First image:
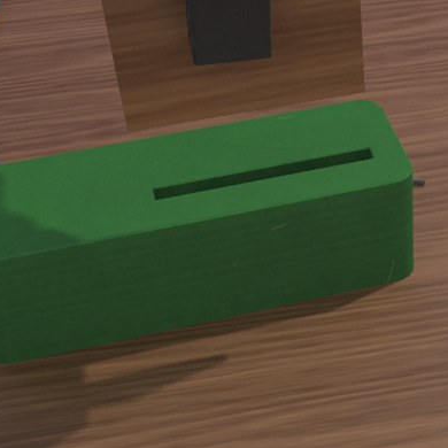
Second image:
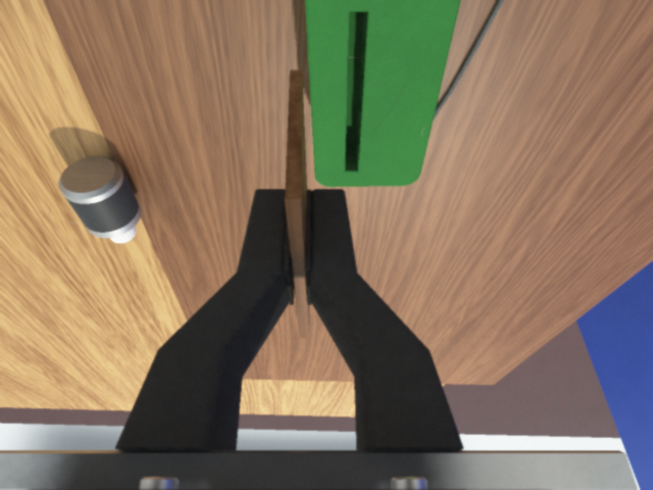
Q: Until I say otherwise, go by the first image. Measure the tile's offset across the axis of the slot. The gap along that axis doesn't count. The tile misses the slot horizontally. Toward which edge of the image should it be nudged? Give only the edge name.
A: right
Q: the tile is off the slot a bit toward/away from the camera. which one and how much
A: toward, 16.7 mm
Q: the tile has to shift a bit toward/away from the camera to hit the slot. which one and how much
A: away, 16.7 mm
